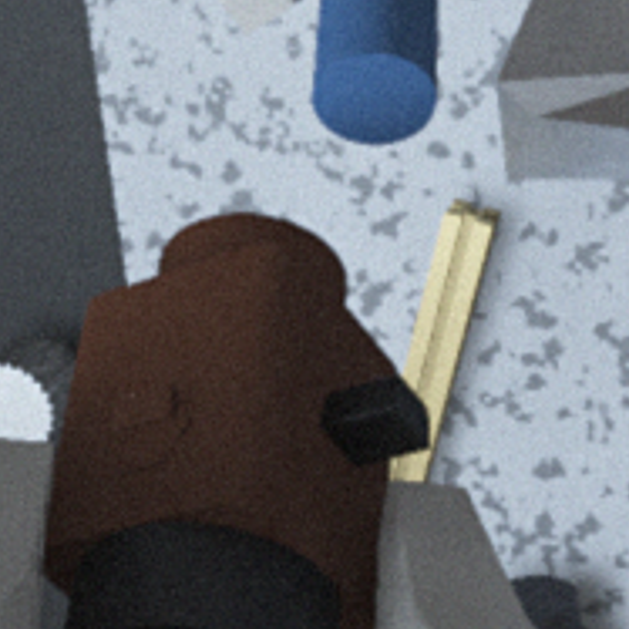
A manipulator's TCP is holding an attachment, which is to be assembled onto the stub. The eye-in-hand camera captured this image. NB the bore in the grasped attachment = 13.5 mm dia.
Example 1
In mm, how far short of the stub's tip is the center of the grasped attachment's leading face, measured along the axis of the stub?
18.3 mm
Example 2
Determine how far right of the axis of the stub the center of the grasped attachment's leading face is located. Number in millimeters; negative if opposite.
-10.6
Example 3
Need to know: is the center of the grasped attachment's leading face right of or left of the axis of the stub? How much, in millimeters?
10.6 mm left
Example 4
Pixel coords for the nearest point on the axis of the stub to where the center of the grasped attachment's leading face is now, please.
(367, 231)
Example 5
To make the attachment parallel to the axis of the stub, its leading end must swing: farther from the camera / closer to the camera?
Farther
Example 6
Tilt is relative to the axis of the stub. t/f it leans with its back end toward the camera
false
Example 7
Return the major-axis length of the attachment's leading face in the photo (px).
191
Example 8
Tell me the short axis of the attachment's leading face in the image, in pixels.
123
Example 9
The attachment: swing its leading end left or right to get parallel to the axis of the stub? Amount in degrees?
2° left
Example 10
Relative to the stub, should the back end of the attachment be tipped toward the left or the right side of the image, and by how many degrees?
Toward the right side, 2 degrees
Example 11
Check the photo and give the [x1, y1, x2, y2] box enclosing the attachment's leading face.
[158, 210, 348, 335]
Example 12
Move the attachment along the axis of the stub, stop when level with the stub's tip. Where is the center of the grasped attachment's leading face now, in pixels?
(266, 144)
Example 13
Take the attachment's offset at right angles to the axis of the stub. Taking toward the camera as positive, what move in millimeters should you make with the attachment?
7.2 mm
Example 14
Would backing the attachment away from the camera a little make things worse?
Yes
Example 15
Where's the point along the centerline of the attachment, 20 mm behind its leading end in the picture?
(229, 441)
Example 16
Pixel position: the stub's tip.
(374, 100)
